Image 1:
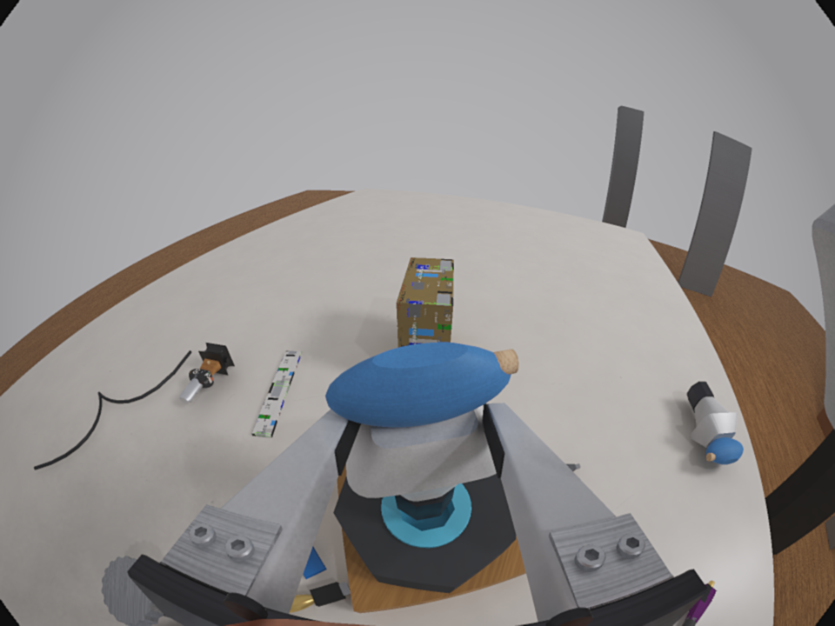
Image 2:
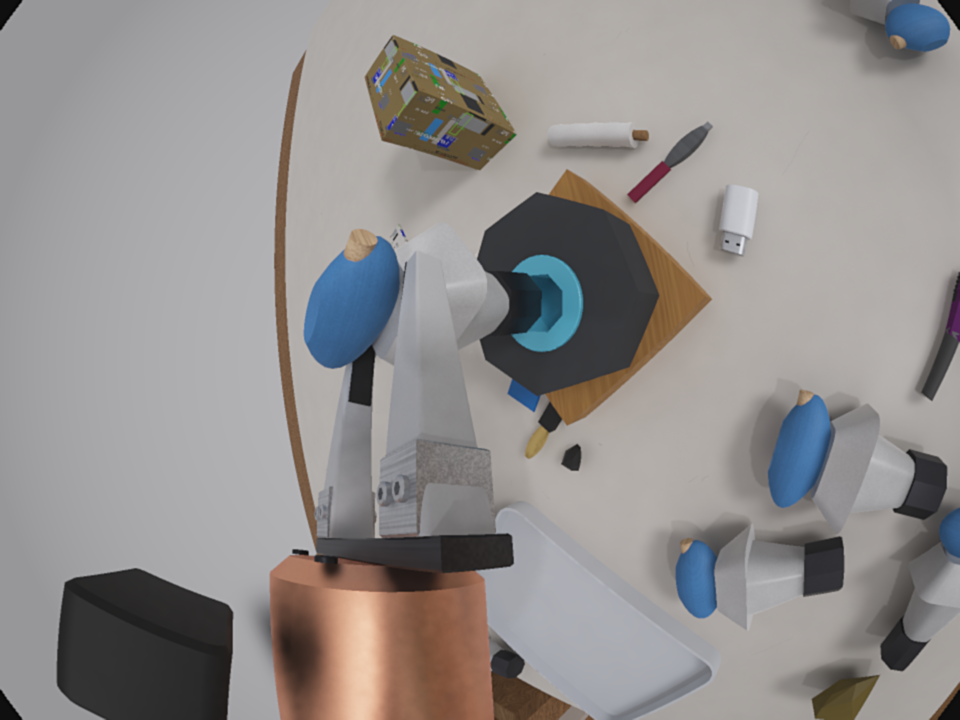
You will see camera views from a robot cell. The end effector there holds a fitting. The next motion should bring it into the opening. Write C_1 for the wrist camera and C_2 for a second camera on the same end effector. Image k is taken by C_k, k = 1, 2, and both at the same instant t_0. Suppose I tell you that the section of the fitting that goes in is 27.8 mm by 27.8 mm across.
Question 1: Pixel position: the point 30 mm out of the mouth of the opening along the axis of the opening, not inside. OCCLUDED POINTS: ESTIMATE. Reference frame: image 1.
[428, 482]

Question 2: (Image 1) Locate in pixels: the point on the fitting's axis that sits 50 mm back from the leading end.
[422, 447]

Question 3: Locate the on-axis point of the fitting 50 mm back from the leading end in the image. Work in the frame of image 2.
[435, 305]

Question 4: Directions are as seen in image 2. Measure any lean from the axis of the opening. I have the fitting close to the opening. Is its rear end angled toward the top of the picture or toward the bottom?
Bottom

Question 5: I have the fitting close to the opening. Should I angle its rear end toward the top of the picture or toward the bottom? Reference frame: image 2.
Top

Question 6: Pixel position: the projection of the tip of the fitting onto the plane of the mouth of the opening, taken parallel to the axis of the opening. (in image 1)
[422, 503]

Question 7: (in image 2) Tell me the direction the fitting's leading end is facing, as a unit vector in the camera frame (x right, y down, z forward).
[0.71, -0.13, 0.69]

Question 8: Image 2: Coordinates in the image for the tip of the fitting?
[519, 302]

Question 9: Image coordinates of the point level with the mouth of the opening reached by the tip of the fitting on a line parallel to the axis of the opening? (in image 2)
[534, 303]

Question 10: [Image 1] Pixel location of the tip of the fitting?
[423, 494]

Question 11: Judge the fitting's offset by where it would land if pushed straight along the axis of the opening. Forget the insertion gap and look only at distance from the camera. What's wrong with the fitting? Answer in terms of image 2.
Too far from the camera.

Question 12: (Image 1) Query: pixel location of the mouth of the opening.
[426, 505]

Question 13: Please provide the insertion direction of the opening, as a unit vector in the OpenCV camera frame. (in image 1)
[0.00, 0.84, 0.55]

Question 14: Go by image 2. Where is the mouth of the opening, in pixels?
[538, 303]

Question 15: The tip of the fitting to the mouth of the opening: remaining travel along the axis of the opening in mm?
12.0 mm

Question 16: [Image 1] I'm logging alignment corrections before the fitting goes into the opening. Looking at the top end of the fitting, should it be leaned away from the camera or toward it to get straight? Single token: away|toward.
away

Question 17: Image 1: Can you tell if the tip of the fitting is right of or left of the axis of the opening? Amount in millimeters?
left, 2.1 mm

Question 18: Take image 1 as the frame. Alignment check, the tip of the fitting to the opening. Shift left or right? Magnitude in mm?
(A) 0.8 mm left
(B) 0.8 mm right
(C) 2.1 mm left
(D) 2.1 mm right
D

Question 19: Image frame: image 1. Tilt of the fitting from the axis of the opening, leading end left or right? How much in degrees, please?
right, 1 degree

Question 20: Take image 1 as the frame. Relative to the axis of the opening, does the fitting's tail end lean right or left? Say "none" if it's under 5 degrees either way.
none
